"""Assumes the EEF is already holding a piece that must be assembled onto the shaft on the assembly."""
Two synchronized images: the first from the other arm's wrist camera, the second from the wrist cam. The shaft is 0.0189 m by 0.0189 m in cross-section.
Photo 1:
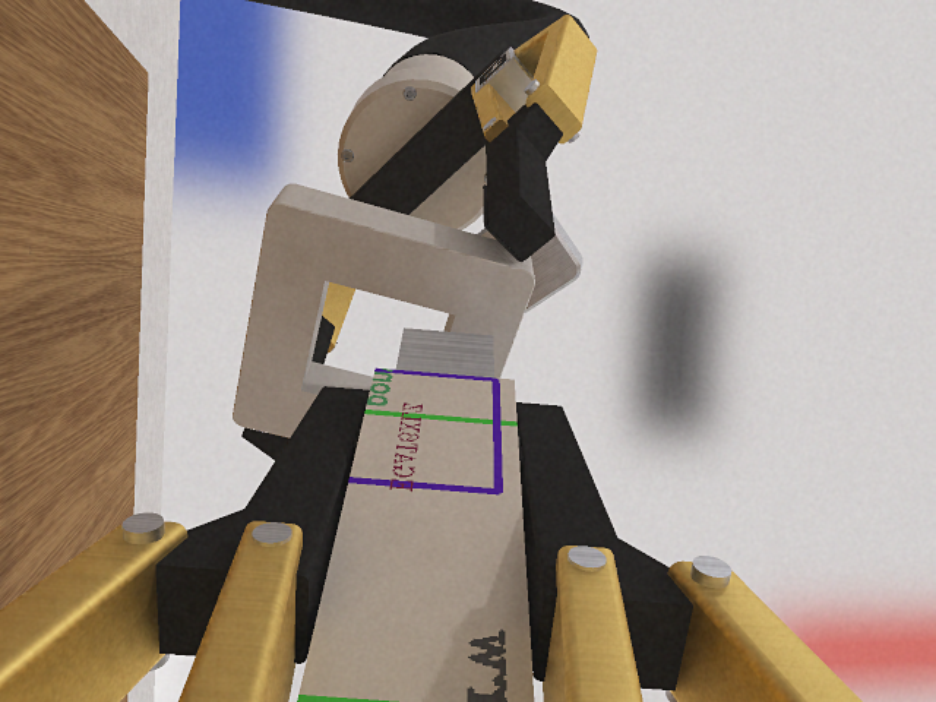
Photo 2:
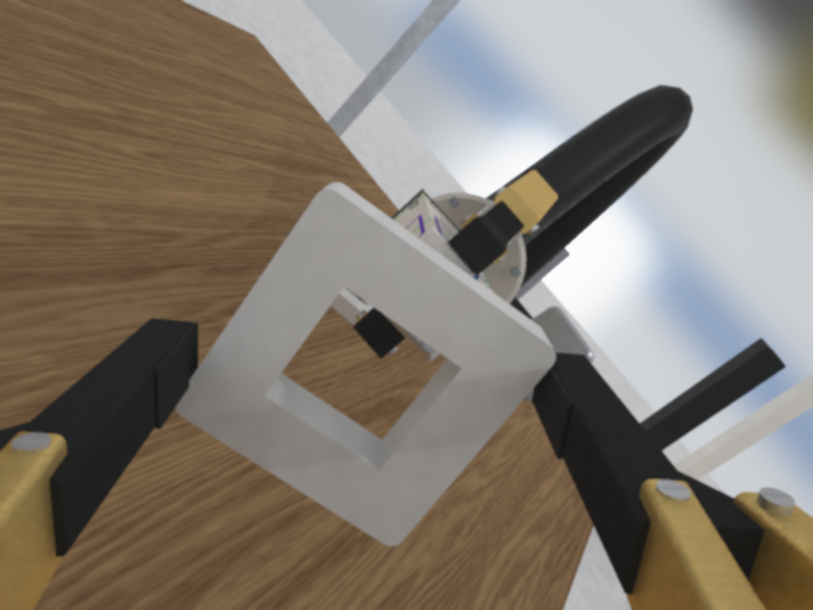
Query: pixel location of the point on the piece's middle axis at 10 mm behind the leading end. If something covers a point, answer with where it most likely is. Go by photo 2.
[363, 375]
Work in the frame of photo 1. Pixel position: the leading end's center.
[375, 354]
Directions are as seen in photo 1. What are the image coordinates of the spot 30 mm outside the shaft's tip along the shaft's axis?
[451, 301]
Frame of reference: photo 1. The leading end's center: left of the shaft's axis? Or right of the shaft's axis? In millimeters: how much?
16 mm left
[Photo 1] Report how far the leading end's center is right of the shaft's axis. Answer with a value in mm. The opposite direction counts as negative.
-16
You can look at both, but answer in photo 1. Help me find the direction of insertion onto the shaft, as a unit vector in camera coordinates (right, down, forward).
[-0.02, 0.51, -0.86]
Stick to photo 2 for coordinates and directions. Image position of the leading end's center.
[367, 358]
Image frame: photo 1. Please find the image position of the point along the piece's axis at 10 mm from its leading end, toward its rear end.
[380, 333]
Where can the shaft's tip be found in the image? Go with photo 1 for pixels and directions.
[445, 364]
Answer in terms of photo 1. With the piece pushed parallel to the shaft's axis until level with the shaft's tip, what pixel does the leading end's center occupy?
[369, 379]
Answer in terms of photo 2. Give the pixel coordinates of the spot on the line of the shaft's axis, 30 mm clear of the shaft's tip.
[441, 360]
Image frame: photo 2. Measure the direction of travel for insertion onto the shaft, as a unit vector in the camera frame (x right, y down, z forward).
[-0.01, -0.29, 0.96]
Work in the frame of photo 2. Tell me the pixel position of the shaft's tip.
[433, 315]
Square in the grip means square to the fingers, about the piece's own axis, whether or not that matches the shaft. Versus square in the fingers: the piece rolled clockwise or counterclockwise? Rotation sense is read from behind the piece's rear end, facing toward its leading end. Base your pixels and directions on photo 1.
clockwise
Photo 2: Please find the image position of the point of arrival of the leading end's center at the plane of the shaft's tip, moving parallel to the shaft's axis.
[369, 342]
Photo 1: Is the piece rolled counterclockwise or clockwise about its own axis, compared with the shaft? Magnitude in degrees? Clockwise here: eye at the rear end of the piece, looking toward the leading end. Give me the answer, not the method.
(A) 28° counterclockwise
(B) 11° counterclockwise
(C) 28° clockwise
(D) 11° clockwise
B
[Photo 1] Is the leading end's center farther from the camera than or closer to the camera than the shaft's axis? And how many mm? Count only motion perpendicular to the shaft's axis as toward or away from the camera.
7 mm farther
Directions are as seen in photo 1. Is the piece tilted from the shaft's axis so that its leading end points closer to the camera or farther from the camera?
closer
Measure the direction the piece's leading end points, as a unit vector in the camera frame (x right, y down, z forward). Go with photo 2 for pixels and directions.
[0.02, -0.28, 0.96]
